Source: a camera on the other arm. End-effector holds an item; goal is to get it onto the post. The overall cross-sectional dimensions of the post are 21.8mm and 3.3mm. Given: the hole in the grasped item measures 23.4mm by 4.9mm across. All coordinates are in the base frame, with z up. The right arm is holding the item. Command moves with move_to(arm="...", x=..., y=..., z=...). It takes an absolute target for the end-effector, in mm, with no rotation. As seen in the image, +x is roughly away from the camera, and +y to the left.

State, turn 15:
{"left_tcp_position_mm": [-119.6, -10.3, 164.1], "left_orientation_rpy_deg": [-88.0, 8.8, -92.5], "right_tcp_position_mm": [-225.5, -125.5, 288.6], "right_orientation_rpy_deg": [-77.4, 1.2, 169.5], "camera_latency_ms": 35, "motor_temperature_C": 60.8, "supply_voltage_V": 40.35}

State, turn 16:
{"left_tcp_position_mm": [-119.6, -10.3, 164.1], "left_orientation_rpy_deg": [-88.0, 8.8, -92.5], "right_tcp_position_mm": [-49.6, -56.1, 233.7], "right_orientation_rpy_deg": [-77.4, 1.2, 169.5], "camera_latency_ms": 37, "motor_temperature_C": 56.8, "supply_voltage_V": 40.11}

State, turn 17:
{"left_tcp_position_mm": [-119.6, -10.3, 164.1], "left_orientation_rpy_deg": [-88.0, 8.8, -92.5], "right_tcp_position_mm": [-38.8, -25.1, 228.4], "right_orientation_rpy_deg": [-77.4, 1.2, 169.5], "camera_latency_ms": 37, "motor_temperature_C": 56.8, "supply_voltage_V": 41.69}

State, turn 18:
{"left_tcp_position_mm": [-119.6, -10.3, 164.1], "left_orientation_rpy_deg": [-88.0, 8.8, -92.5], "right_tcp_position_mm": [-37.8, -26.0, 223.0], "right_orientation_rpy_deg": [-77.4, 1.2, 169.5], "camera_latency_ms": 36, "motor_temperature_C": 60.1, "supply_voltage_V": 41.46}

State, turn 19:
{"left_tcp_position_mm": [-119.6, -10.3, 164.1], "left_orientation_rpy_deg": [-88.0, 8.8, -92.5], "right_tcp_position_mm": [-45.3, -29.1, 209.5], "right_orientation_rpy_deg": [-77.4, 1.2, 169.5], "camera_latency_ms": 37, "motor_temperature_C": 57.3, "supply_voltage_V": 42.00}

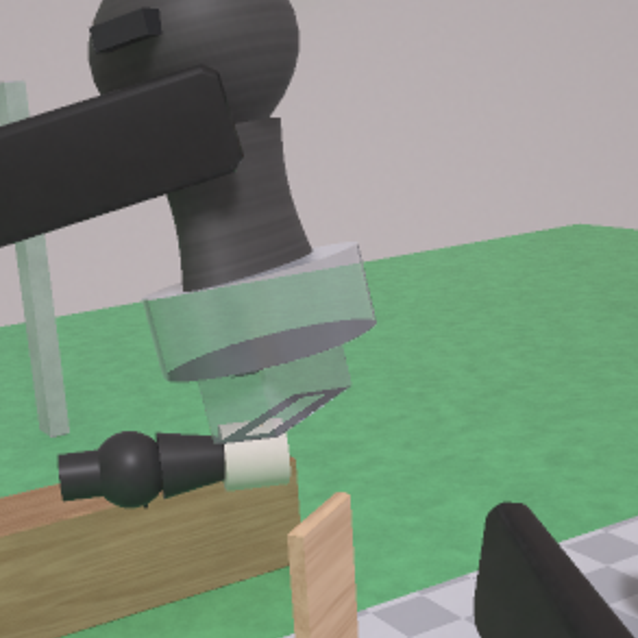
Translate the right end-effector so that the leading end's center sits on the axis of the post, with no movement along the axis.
move_to(arm="right", x=-31.2, y=-35.5, z=209.5)
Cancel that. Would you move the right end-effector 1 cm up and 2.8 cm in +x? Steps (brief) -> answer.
Now at [-45.3, -29.1, 209.5]
Move by [28.0, 0.0, 10.0]
x: -45.3 + 28.0 = -17.3
y: -29.1 + 0.0 = -29.1
z: 209.5 + 10.0 = 219.5
Answer: move_to(arm="right", x=-17.3, y=-29.1, z=219.5)
